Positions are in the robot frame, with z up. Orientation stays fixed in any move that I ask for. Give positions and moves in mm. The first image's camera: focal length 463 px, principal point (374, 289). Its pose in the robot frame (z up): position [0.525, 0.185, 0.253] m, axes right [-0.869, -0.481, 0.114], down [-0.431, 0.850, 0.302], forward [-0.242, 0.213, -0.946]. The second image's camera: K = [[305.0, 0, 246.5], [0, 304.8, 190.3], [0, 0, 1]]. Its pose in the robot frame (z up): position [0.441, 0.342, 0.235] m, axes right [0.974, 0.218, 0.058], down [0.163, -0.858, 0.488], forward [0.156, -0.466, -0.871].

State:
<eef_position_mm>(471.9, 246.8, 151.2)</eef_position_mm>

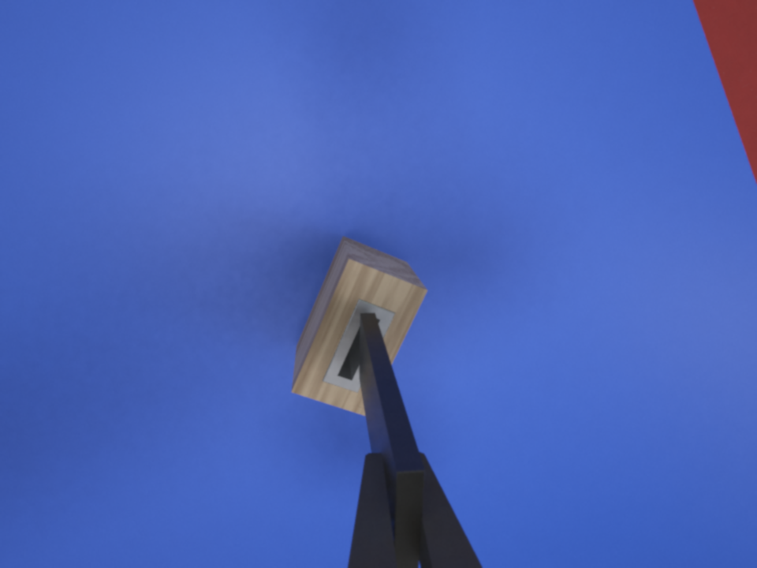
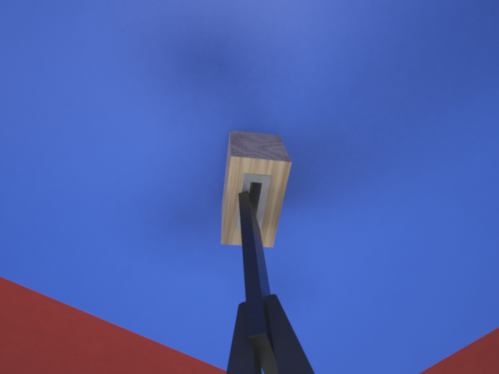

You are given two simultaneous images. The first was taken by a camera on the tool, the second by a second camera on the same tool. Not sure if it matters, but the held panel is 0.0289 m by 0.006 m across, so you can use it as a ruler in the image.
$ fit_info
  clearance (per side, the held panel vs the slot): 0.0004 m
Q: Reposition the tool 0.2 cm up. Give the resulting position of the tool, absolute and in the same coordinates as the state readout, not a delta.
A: (471.9, 246.8, 153.2)

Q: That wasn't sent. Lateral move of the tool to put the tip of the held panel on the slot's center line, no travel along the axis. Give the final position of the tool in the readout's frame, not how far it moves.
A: (473.5, 250.4, 151.2)
